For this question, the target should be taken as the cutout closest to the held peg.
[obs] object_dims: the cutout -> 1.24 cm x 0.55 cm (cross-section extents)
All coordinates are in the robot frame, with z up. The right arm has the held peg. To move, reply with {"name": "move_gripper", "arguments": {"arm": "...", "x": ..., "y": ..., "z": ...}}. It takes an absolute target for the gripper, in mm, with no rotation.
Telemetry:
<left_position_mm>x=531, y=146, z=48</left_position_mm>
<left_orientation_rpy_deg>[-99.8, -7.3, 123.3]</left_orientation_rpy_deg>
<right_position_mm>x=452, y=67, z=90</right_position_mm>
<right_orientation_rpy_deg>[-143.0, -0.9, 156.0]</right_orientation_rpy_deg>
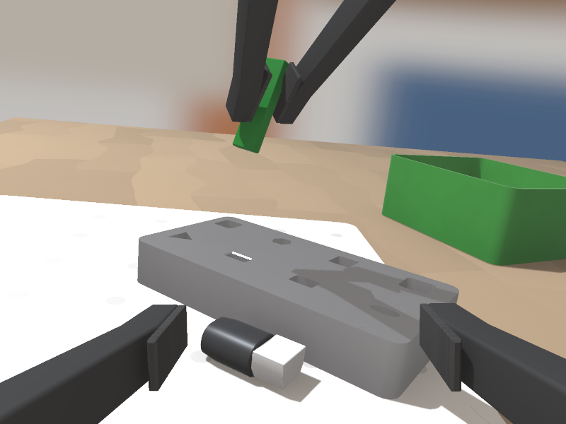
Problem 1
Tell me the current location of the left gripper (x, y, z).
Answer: x=531, y=146, z=48
